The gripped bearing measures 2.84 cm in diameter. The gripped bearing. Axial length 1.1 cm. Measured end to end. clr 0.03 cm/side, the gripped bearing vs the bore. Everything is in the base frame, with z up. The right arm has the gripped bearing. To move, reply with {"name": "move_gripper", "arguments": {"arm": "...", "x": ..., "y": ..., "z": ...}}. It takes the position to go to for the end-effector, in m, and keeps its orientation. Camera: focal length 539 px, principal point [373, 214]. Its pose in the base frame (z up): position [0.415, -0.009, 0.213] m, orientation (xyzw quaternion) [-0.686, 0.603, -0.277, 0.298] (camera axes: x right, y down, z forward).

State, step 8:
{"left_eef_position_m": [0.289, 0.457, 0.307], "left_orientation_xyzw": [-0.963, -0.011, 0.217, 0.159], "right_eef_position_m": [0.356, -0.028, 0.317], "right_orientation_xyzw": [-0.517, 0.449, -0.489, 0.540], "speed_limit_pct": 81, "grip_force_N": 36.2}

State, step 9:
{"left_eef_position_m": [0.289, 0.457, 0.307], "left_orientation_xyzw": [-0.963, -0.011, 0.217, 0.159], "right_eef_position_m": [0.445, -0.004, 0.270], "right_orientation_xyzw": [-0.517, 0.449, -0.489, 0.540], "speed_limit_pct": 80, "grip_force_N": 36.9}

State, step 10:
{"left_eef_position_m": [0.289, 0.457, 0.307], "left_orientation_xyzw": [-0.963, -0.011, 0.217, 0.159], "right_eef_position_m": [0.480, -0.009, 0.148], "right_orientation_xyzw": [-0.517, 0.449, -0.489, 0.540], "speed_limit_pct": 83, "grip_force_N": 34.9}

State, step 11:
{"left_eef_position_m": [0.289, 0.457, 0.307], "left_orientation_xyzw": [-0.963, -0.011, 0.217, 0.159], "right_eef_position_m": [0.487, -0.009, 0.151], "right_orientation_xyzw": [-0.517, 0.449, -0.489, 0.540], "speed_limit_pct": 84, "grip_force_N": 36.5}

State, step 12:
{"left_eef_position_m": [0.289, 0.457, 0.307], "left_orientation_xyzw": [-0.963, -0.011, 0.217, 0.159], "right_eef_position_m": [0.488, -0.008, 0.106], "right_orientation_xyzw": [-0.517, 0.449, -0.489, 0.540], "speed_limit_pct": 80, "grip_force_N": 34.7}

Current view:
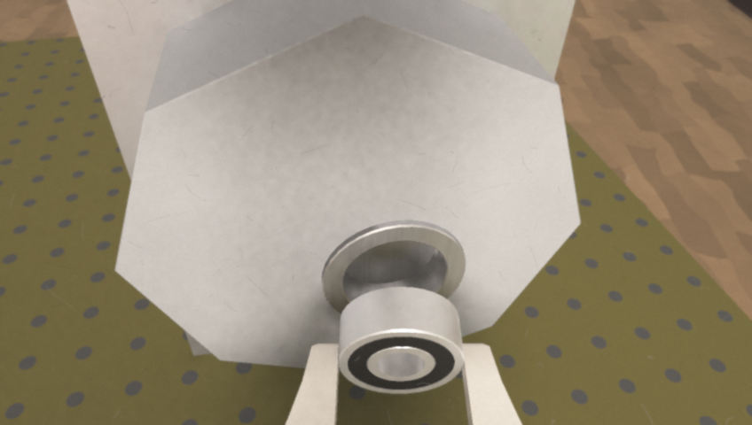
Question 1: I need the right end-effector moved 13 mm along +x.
{"name": "move_gripper", "arguments": {"arm": "right", "x": 0.501, "y": -0.008, "z": 0.106}}
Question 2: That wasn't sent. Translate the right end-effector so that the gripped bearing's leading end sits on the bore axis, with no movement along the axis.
{"name": "move_gripper", "arguments": {"arm": "right", "x": 0.489, "y": -0.011, "z": 0.100}}
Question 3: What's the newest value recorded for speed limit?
80%
